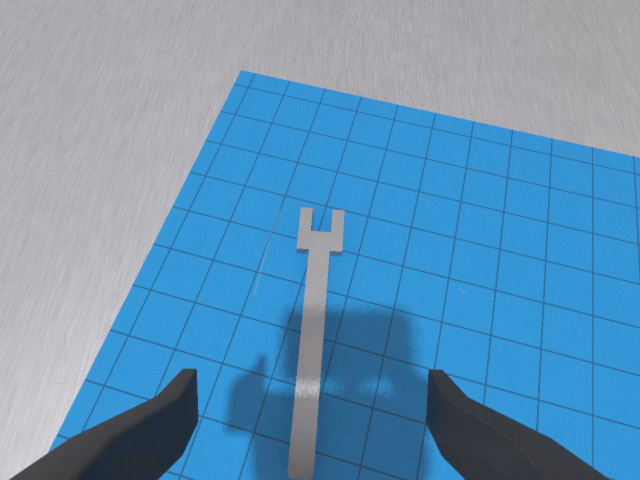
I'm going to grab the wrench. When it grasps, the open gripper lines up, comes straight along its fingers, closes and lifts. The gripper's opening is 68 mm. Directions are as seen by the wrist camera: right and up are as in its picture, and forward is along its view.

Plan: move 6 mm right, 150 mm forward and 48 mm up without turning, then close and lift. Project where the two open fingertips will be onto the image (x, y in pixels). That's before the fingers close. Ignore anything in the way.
(272, 237) and (378, 238)

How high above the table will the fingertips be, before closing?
10 mm

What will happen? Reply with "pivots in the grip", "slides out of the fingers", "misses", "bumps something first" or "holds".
holds
